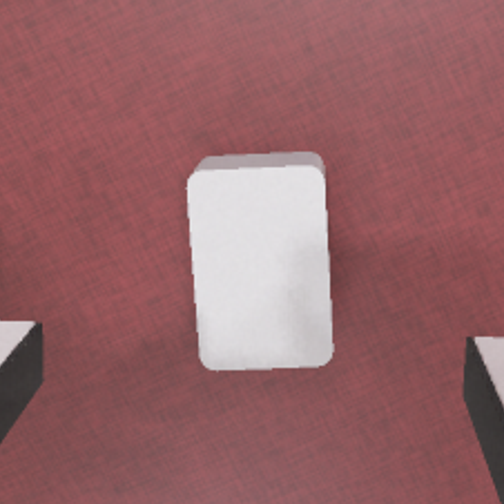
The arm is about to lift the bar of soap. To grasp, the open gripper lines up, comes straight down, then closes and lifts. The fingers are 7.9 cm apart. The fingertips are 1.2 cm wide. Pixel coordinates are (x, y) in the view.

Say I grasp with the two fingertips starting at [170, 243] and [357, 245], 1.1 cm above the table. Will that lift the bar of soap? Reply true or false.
true
